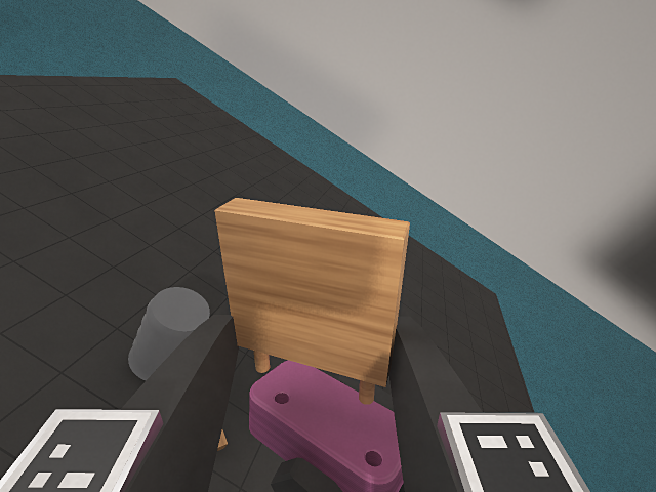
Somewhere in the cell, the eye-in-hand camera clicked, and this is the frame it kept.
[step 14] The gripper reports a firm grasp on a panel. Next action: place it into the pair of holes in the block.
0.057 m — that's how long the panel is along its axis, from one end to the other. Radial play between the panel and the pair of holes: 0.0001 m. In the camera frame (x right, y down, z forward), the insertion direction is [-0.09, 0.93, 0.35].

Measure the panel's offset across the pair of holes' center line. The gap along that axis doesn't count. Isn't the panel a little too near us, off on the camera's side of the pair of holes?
No
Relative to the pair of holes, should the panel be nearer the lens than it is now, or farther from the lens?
Nearer
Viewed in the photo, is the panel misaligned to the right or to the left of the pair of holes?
Left
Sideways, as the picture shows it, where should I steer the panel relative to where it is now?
Further right
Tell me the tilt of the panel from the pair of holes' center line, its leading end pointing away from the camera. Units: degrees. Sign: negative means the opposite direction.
7.8
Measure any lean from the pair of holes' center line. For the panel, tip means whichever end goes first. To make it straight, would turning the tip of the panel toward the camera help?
Yes
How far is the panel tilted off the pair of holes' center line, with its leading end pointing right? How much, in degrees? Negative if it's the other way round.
4.5
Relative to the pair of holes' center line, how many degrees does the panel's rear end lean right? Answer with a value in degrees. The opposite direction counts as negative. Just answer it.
-4.5
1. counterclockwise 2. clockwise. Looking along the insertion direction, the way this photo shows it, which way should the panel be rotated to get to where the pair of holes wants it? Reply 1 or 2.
2
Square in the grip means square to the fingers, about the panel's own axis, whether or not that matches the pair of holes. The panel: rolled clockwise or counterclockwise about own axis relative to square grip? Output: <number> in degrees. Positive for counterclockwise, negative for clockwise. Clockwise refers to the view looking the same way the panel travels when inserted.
-19.1
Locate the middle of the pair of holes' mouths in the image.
(324, 424)
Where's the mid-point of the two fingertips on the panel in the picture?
(312, 329)
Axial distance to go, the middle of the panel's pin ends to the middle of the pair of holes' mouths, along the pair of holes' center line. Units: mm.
10.2 mm
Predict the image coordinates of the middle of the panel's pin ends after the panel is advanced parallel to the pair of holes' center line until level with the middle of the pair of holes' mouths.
(309, 408)
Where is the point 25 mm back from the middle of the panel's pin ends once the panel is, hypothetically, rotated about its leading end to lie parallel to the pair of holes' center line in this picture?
(319, 313)
